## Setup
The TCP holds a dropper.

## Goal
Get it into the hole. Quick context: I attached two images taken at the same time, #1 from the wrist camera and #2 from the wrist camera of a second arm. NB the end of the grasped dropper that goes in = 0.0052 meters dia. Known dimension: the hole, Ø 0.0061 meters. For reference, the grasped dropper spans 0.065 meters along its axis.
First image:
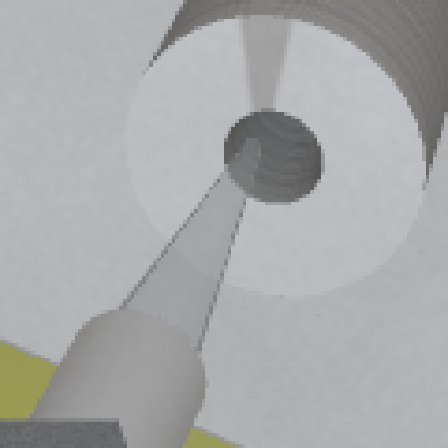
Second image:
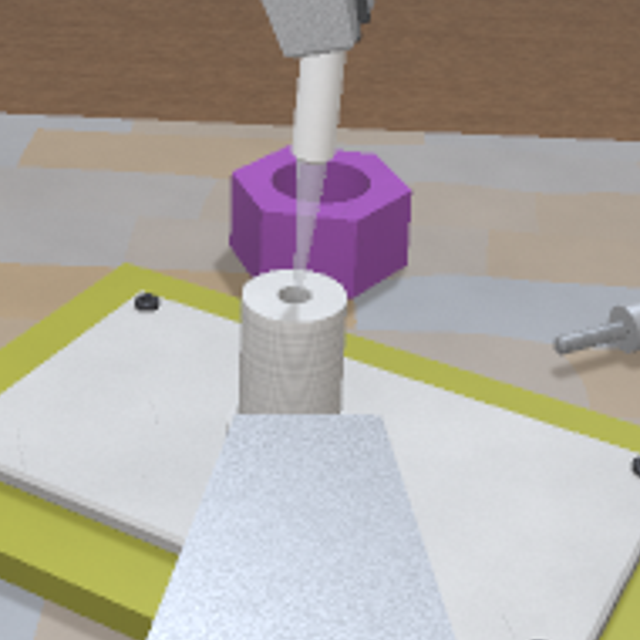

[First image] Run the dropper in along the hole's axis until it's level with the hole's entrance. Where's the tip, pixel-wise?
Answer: x=259, y=133
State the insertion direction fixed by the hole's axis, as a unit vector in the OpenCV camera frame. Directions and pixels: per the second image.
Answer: [-0.04, 0.96, 0.28]
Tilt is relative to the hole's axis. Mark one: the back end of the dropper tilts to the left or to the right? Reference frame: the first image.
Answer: left
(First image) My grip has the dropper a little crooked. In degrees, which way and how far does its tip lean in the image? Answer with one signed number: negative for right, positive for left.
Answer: -2°
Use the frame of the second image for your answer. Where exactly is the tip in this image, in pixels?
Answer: x=298, y=290
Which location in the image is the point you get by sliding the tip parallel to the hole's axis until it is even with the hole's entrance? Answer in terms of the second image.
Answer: x=297, y=299
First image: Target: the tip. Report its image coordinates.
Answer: x=253, y=146
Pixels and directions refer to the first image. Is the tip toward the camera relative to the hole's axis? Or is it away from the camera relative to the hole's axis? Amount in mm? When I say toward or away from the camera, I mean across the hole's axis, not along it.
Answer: Toward, 1.1 mm
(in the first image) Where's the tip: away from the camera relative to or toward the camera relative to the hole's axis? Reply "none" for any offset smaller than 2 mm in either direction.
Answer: none
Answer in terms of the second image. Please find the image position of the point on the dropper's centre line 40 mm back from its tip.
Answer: x=321, y=69
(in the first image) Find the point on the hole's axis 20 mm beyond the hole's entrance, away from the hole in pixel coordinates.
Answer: x=206, y=320
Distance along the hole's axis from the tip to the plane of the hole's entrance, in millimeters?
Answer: 1.8 mm
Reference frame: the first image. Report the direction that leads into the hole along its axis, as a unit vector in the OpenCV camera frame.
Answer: [0.27, -0.24, 0.93]
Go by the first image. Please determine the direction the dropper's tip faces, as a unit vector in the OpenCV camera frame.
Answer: [0.32, -0.27, 0.91]
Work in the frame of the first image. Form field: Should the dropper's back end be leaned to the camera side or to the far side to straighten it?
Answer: The back end should be leaned 3° to the camera side.
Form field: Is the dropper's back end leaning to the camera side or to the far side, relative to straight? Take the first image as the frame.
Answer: The back end leans 3° to the far side.
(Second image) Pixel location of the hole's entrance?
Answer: x=294, y=295
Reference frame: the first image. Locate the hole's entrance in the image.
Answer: x=273, y=157
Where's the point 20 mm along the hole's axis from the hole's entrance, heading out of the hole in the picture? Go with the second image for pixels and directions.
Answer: x=299, y=188
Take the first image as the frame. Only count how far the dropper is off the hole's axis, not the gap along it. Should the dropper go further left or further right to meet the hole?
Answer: right
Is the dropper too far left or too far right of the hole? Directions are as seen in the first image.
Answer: left
